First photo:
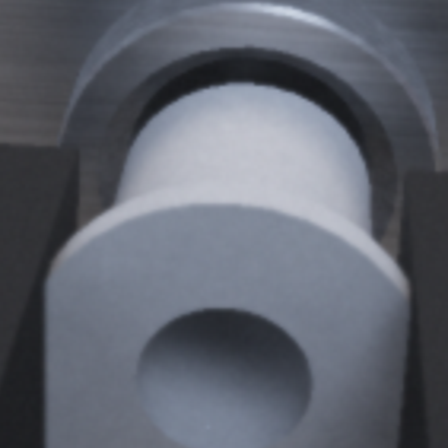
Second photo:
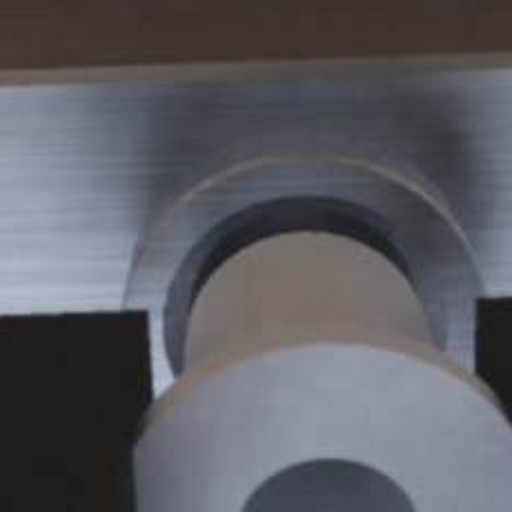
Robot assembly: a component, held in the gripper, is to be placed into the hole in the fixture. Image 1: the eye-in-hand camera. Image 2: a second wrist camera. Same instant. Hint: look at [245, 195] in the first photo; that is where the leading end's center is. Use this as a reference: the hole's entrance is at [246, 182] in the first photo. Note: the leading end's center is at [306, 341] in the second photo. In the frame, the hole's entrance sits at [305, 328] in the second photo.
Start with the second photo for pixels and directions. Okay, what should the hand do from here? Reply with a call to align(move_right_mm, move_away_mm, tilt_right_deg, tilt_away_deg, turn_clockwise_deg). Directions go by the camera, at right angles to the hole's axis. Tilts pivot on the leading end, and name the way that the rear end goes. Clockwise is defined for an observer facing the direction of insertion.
align(0.0, 0.0, 0, 0, 0)
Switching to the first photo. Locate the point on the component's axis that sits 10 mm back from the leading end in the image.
[235, 284]
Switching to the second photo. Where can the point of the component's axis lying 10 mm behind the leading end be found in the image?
[316, 431]
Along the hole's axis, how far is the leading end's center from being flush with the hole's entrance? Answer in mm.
2 mm
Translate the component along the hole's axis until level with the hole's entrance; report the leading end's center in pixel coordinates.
[304, 328]
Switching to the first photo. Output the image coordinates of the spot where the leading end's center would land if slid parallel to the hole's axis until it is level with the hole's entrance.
[247, 181]
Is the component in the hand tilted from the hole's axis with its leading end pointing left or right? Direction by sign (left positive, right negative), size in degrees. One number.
0
